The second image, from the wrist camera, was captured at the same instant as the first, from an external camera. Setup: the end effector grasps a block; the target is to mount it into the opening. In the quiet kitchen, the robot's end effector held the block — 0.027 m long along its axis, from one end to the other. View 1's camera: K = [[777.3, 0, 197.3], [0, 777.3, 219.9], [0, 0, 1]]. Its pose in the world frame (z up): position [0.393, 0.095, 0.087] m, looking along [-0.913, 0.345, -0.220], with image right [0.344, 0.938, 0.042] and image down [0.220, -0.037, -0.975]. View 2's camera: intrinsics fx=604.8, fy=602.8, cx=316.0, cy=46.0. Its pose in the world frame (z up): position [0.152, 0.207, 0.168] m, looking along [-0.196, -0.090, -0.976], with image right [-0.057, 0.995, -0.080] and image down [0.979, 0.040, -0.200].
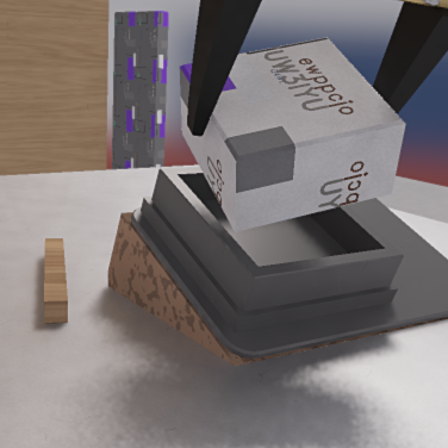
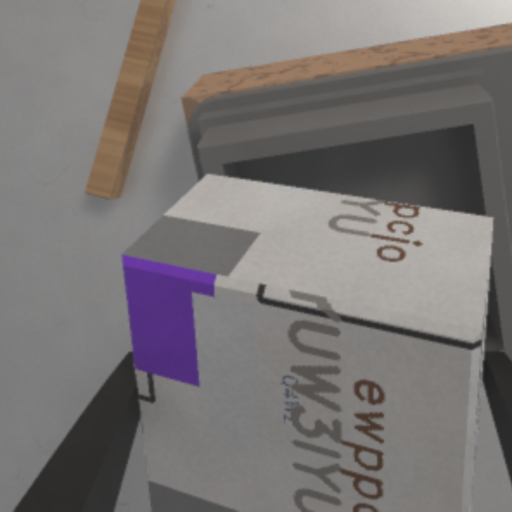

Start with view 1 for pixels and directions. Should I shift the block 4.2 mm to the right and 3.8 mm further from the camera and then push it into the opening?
No. Swing the block's back end 12° to the right and 14° further from the camera, pivoting on its leading end. Twist it 10° anticlockwise, as seen from its back end. Then make that move, and slide it straight in.

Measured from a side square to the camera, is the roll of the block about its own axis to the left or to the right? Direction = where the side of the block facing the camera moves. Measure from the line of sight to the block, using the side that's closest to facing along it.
right
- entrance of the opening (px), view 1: (279, 210)
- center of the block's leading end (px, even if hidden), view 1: (281, 164)
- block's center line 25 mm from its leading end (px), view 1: (286, 97)
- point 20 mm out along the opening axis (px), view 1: (298, 157)
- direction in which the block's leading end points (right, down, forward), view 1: [0.02, 0.73, 0.68]
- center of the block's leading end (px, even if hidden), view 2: (341, 314)
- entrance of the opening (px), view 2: (366, 259)
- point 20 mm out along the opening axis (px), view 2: (374, 319)
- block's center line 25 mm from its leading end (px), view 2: (292, 431)
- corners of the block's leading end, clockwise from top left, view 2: (215, 177), (486, 219), (470, 455), (229, 389)
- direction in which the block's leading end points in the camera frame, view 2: [0.32, -0.26, 0.91]
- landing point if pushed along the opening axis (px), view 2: (339, 262)
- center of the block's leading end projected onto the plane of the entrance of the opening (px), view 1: (265, 211)
